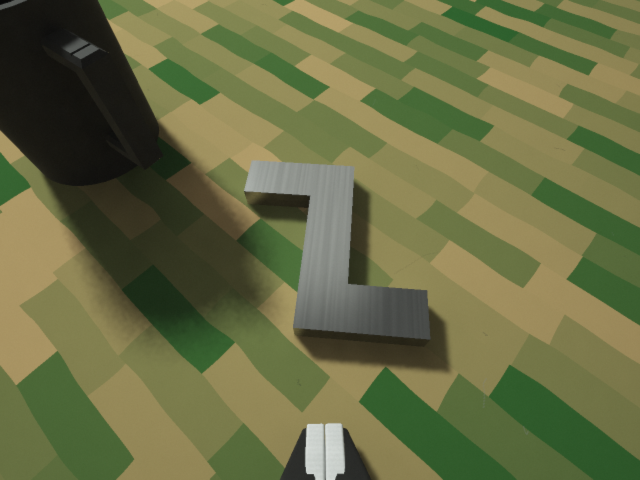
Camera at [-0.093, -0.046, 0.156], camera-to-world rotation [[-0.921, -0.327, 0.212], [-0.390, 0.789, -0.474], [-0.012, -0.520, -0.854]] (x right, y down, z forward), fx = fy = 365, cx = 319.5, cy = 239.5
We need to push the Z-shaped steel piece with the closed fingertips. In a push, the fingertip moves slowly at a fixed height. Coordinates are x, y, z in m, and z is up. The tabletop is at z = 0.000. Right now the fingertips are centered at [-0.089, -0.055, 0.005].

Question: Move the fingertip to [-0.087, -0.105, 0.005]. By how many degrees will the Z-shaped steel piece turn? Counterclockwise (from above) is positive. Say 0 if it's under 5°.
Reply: 8

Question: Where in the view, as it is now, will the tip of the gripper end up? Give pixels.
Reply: [365, 308]

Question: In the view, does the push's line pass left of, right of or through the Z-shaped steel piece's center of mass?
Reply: Right of it
